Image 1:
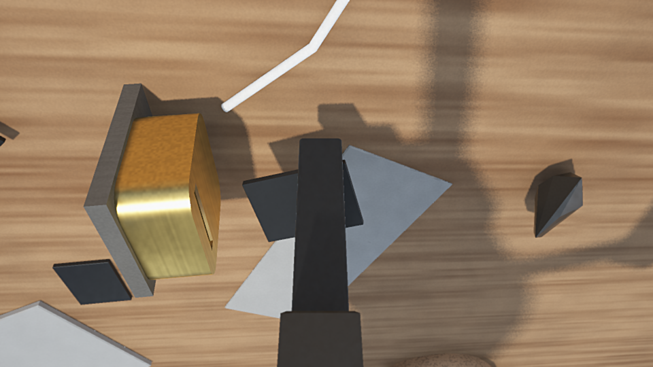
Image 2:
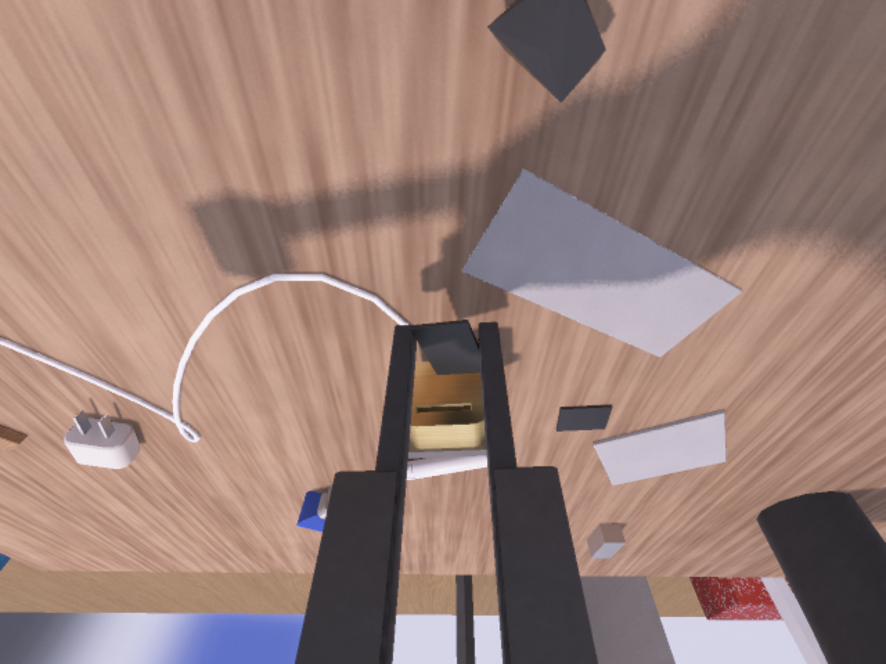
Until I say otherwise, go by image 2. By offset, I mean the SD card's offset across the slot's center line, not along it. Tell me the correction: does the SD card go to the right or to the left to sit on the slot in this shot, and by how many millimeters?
To the left, 10.1 millimeters

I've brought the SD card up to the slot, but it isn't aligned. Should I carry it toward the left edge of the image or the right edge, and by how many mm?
The left edge, 10.1 mm

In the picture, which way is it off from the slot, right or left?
right

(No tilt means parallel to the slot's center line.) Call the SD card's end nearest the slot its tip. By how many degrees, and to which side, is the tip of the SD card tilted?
14.9° to the right

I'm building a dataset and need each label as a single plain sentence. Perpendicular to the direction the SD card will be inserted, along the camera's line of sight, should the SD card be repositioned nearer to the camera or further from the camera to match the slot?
It should be repositioned nearer to the camera.

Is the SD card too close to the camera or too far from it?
Too far

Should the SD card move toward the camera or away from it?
toward

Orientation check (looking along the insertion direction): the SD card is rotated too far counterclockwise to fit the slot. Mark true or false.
False

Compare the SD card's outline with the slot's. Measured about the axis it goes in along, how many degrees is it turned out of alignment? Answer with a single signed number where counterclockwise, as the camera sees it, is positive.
-11.2 degrees

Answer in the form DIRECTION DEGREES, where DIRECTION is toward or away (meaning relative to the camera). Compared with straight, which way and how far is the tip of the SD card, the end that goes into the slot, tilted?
away 3.2

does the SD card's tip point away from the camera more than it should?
yes

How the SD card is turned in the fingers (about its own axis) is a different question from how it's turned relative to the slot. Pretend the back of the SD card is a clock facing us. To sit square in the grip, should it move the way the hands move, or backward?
It should move backward, 10.7°.

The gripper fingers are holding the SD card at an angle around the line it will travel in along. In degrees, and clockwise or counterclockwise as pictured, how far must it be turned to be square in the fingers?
10.7 degrees, counterclockwise
